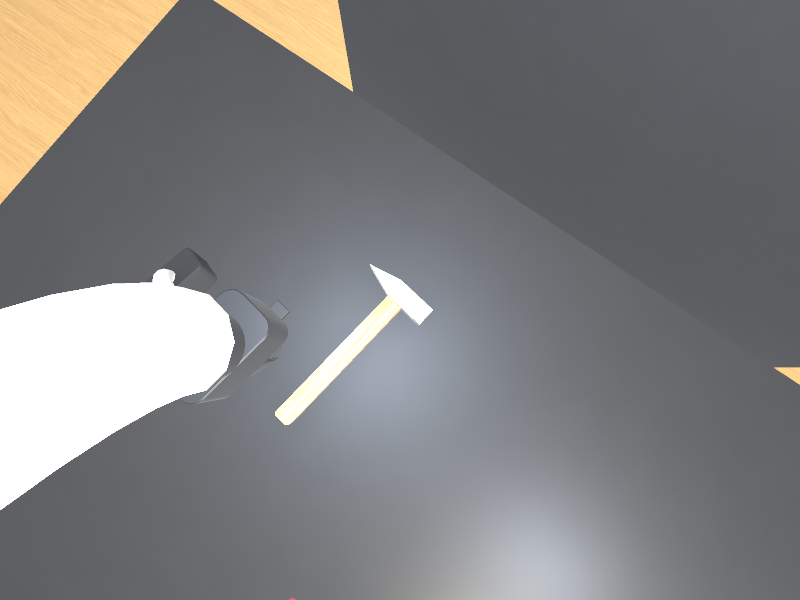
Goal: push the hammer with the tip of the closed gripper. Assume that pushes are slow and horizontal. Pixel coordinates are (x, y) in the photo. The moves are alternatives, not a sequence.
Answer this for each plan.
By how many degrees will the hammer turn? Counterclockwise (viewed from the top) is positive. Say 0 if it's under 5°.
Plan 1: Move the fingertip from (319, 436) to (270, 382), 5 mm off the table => -20
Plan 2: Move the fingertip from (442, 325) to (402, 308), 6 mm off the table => 0
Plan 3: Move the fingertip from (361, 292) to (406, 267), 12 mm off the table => -48
